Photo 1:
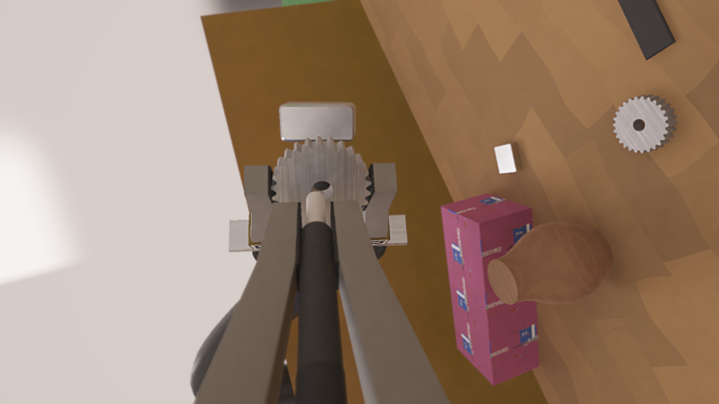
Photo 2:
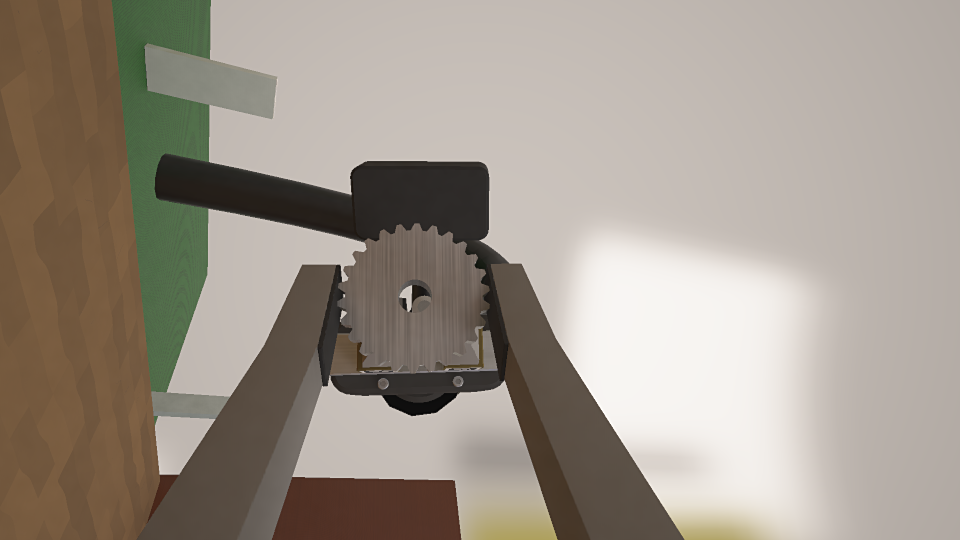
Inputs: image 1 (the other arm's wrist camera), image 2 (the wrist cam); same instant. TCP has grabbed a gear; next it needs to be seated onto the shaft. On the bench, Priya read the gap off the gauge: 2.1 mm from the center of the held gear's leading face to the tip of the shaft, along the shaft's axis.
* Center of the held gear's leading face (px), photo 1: (321, 190)
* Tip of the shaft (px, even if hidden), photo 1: (315, 197)
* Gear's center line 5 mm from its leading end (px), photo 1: (321, 184)
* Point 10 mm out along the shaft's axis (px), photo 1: (315, 182)
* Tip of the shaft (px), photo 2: (424, 306)
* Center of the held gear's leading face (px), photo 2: (415, 300)
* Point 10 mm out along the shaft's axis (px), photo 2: (425, 299)
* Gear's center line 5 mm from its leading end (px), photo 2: (414, 297)
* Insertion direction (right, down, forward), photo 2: [-0.12, 0.24, 0.96]
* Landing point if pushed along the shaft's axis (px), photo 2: (415, 302)
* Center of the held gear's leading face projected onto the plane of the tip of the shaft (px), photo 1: (322, 194)

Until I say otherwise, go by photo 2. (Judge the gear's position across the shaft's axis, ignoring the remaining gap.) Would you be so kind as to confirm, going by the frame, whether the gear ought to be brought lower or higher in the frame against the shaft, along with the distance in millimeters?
Lower, 1 mm

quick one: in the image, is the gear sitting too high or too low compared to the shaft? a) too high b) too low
a

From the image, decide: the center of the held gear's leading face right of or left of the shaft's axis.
Left

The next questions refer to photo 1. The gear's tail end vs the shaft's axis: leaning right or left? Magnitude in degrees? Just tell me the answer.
0°
